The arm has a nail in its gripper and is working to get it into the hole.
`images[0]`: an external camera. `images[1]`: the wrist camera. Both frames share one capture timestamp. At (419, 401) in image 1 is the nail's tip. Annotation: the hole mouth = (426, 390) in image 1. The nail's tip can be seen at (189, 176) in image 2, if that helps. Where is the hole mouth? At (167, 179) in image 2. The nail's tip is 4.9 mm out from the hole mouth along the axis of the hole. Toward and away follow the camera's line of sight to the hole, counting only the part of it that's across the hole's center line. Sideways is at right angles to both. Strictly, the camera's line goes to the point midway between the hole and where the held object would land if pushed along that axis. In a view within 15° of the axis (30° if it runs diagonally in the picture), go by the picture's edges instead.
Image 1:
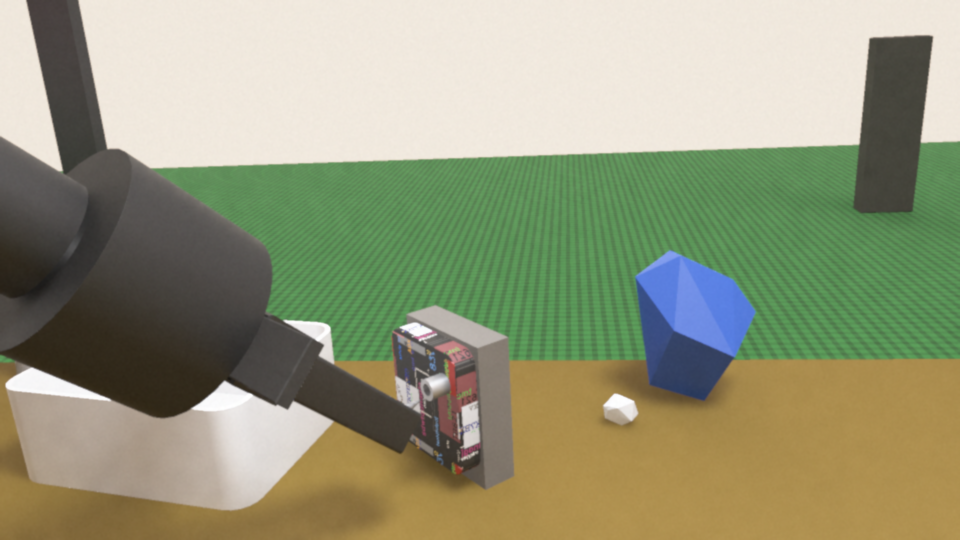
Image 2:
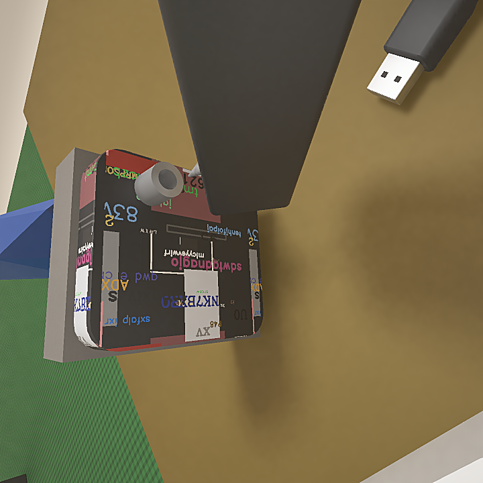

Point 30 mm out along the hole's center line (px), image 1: (372, 410)
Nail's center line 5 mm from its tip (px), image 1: (411, 405)
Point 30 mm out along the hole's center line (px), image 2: (237, 138)
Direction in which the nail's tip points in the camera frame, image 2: [-0.73, 0.28, 0.62]
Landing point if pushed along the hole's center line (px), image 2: (179, 181)
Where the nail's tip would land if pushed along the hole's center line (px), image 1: (427, 398)
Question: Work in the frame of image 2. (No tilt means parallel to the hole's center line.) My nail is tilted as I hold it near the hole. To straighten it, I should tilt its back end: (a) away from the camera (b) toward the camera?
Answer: b
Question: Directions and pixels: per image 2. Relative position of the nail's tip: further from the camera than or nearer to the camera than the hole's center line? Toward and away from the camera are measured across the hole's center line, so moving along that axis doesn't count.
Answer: Further
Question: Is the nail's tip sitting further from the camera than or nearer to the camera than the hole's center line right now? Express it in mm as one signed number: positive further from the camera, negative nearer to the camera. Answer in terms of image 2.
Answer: 3.4
